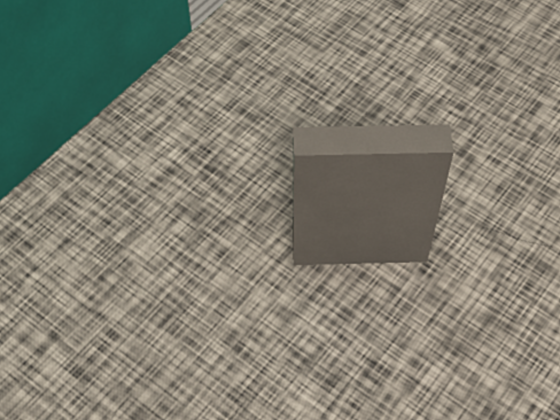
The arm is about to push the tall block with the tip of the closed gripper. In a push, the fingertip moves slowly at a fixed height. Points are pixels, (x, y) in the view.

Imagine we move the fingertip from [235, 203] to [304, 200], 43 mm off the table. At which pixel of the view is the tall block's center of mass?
[365, 200]

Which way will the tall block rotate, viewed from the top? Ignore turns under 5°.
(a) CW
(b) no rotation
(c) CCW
b
